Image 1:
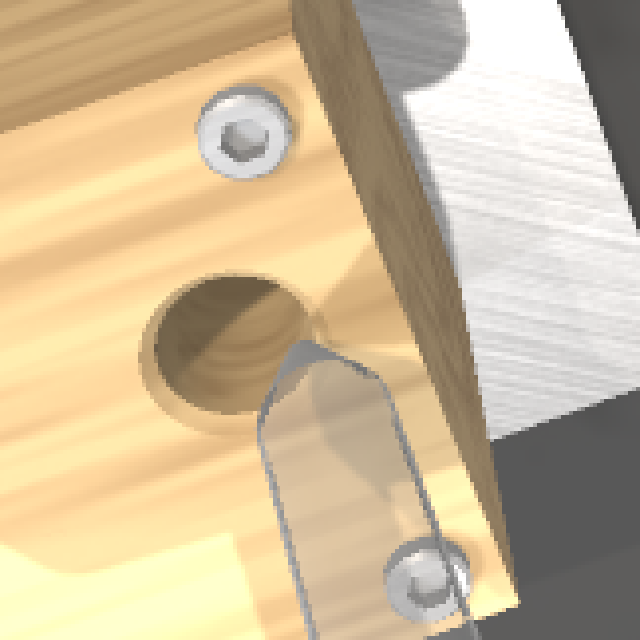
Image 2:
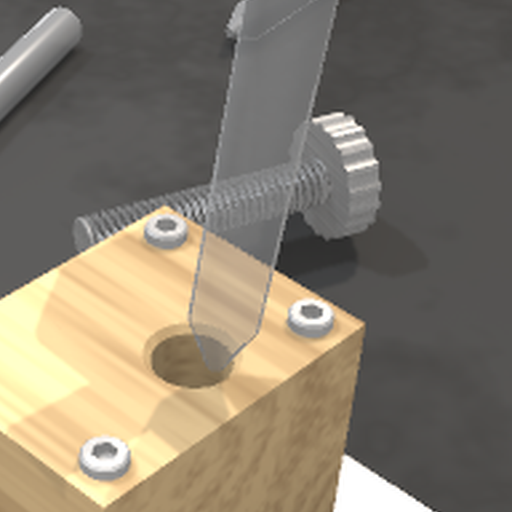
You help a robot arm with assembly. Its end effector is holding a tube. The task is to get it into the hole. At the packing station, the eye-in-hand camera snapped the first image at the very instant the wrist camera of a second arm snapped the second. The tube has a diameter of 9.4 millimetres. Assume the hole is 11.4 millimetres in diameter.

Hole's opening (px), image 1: [235, 354]
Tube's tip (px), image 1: [304, 354]
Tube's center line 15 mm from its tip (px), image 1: [343, 478]
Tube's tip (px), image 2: [214, 365]
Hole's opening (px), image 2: [192, 354]
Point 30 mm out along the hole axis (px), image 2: [204, 162]
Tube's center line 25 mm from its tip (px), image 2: [245, 220]
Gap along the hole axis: 1.6 mm
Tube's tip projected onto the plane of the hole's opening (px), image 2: [214, 374]
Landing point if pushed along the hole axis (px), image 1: [303, 341]
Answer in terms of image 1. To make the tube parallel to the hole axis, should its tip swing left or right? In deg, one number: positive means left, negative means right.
-8
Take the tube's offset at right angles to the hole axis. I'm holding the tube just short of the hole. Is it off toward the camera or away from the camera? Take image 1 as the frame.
It's off toward the camera.
